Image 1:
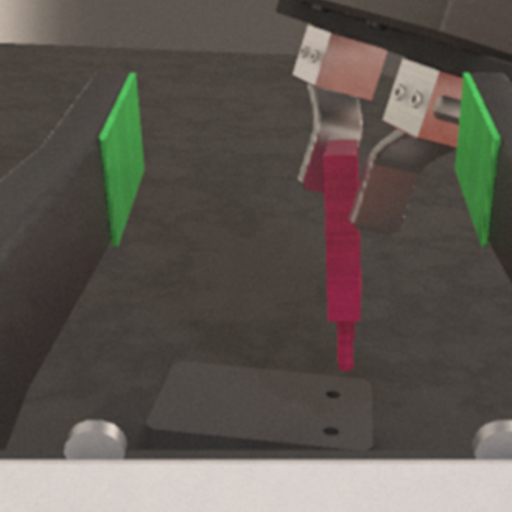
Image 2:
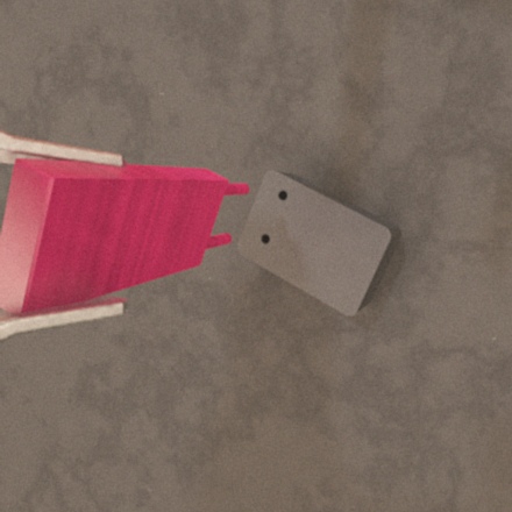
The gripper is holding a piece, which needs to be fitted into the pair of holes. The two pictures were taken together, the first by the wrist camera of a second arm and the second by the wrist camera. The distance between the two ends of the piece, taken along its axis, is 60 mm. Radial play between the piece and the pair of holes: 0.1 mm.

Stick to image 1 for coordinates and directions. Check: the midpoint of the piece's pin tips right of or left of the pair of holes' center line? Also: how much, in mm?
Right, 3 mm
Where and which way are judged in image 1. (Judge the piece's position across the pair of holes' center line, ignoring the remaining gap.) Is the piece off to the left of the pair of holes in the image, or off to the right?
It's off to the right.
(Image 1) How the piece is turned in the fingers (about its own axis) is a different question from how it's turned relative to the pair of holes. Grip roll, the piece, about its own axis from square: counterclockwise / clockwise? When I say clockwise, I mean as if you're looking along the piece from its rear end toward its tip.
Clockwise
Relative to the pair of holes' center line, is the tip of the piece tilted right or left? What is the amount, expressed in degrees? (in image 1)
Right, 6°
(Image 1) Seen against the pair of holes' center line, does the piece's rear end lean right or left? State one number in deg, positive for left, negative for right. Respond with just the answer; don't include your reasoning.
6
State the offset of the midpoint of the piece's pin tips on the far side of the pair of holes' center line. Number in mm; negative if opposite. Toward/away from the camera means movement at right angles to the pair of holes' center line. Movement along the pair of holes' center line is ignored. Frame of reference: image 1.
0
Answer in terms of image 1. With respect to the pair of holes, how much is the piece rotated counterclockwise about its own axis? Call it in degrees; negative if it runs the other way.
-1
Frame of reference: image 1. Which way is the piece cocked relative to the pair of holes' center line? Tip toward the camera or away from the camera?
Toward
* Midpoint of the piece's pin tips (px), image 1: (346, 354)
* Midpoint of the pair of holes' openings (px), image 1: (332, 412)
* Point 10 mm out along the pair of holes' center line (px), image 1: (334, 380)
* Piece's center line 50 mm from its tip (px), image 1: (342, 181)
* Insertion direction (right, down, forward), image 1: [-0.07, 0.98, 0.17]
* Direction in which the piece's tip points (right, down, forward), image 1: [0.03, 0.99, 0.10]
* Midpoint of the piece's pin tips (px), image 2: (236, 213)
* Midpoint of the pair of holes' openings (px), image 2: (274, 217)
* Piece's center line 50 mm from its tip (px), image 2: (78, 235)
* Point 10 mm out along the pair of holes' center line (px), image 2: (257, 217)
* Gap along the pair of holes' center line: 18 mm
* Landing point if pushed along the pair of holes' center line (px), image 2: (269, 214)
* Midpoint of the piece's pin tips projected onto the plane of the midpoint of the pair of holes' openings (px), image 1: (341, 413)
